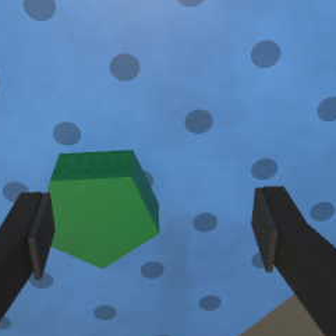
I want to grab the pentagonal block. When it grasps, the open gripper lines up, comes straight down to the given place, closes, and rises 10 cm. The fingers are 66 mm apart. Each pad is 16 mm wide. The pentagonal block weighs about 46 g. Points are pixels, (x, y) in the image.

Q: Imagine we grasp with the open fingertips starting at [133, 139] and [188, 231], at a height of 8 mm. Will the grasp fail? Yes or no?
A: Yes
